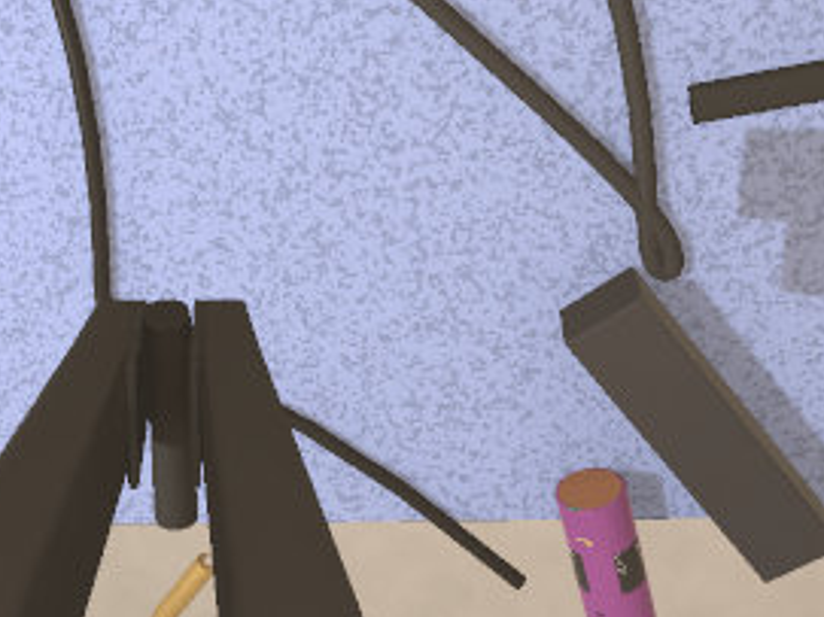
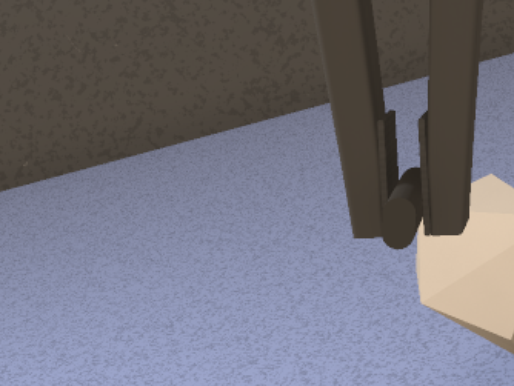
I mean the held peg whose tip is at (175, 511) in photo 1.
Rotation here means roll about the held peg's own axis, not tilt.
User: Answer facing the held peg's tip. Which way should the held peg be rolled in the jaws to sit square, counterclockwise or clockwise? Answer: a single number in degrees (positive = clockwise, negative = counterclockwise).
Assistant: -8
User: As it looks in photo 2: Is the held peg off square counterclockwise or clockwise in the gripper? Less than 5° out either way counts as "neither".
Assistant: Clockwise
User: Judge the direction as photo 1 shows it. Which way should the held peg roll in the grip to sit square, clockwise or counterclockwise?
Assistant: Clockwise
